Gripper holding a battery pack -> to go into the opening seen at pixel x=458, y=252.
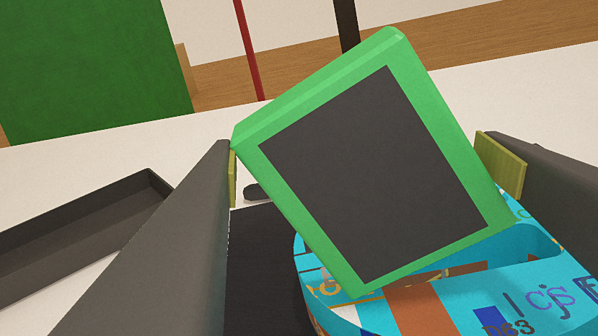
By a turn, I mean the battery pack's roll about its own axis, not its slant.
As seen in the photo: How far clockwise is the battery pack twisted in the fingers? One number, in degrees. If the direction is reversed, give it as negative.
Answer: 6
